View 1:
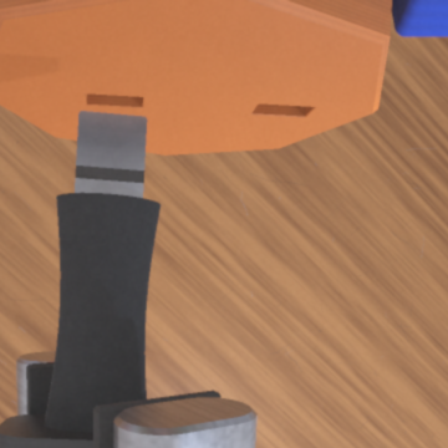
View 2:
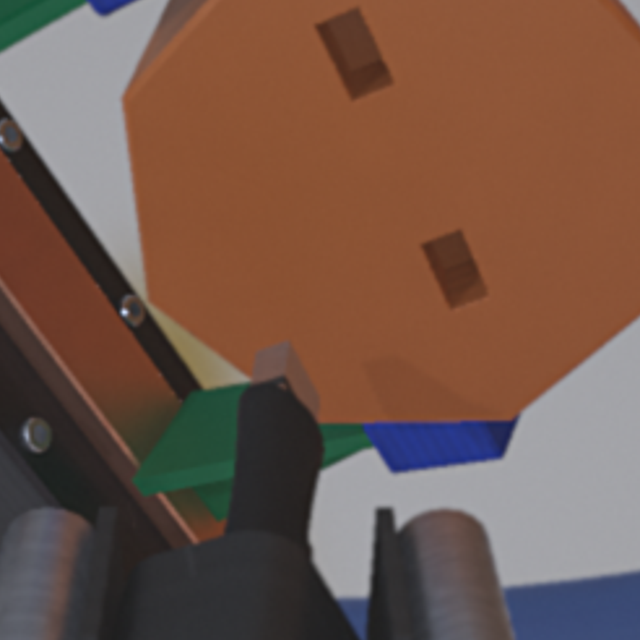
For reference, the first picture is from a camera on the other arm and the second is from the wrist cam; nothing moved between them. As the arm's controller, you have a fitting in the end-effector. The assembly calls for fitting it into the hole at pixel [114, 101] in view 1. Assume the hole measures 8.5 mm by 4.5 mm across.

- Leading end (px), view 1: (113, 119)
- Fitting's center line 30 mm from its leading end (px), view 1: (99, 379)
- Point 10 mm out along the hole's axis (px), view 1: (112, 169)
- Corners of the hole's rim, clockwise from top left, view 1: (84, 93), (143, 97), (142, 108), (86, 105)
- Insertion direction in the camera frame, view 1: [0.03, -1.00, -0.06]
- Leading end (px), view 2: (288, 373)
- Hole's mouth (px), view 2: (455, 271)
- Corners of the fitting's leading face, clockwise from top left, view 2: (256, 349), (289, 338), (320, 396), (288, 406)
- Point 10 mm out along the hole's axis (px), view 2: (464, 319)
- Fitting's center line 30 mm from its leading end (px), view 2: (261, 588)
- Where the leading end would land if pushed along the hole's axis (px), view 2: (291, 329)
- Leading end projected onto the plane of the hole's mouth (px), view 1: (115, 42)
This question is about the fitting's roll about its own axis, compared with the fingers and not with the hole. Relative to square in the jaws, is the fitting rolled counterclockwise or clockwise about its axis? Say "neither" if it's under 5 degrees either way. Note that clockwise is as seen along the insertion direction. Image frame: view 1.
Counterclockwise
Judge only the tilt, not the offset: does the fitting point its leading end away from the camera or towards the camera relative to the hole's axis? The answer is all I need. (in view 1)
Away
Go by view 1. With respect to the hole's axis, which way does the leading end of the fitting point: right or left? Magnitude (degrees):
Right, 2 degrees
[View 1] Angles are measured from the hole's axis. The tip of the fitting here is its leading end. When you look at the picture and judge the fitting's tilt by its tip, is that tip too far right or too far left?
The tip is too far right.
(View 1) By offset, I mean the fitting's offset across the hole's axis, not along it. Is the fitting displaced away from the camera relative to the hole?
No
